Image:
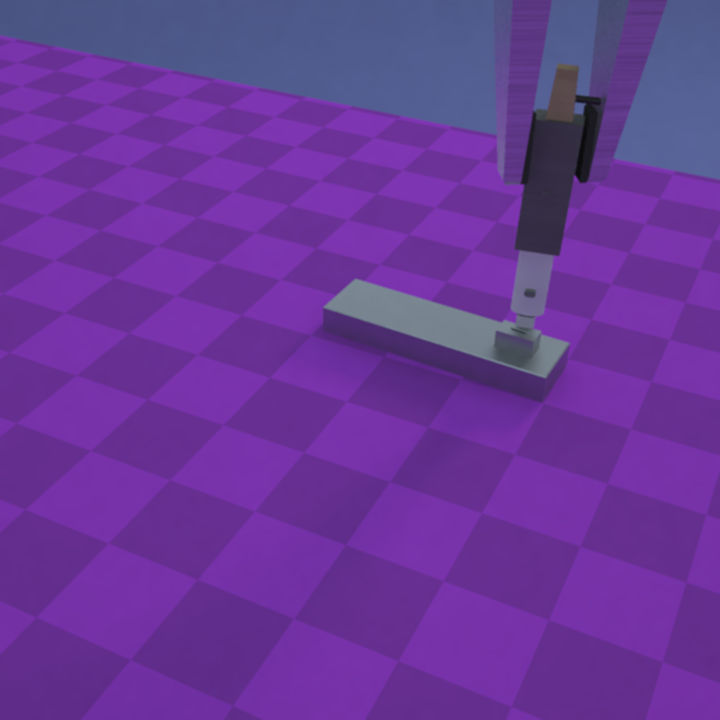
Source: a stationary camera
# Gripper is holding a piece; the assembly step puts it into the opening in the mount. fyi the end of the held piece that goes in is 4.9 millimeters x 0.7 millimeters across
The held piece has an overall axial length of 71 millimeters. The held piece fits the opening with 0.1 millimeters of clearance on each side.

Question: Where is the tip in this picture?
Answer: (524, 326)
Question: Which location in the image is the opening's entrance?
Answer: (518, 330)
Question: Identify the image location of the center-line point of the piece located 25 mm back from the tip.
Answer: (538, 244)
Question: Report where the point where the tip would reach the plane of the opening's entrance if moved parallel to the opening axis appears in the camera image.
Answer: (524, 327)
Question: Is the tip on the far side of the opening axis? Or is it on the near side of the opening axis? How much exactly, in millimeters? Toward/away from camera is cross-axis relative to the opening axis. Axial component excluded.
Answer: 1.9 mm to the far side
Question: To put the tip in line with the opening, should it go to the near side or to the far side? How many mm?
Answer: 1.9 mm to the near side
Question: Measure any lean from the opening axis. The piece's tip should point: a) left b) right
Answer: b
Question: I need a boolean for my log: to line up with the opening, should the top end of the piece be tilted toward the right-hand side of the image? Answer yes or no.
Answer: no
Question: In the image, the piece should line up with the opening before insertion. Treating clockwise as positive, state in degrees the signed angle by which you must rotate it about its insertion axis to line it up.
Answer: +16.2°
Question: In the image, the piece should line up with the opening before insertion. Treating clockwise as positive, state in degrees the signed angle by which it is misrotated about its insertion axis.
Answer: -16.2°
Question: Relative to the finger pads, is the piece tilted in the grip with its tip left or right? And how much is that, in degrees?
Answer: 1.3° left
